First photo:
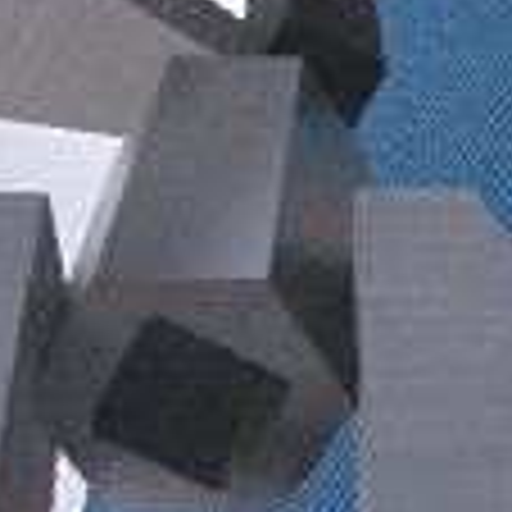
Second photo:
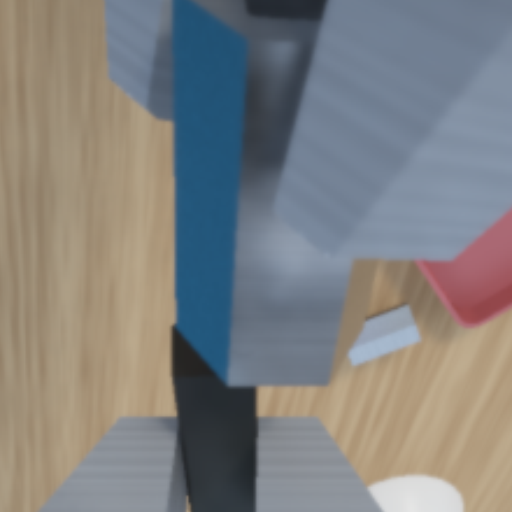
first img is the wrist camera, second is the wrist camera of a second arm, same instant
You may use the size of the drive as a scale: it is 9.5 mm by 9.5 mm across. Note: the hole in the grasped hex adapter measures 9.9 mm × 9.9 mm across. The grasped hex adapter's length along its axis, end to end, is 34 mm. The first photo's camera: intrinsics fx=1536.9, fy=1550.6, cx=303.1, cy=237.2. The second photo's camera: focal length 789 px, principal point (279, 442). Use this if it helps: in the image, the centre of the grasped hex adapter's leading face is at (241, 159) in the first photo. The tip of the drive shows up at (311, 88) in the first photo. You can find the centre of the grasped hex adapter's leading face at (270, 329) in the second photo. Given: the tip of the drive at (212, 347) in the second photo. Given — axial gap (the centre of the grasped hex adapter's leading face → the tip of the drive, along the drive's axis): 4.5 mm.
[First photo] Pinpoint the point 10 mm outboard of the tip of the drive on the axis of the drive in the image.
(313, 134)

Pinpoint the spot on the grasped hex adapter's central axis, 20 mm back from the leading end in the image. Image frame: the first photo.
(213, 289)

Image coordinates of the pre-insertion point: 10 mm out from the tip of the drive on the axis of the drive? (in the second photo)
(206, 275)

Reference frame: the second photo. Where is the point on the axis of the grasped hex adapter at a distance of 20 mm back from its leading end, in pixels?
(289, 160)

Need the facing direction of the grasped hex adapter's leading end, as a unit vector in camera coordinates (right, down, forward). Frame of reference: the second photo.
[-0.09, 0.66, 0.75]

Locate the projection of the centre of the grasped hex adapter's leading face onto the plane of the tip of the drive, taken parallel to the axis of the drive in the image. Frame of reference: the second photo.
(271, 360)

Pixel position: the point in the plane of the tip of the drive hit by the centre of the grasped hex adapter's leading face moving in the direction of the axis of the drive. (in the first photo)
(242, 138)

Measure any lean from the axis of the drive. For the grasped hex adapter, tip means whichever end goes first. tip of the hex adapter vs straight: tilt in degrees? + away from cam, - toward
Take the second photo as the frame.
+1.6°

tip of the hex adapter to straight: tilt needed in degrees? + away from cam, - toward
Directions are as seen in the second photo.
-1.6°

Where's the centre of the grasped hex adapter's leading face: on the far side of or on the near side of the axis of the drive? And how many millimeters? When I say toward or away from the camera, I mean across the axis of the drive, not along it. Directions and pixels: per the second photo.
2.7 mm to the near side

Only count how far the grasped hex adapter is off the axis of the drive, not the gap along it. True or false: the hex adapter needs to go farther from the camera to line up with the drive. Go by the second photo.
True

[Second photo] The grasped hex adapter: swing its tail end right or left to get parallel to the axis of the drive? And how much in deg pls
5.2° left

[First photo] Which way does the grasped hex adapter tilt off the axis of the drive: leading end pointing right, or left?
right

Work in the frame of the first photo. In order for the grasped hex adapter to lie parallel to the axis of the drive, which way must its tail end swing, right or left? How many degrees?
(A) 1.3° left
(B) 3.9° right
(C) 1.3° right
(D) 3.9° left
B
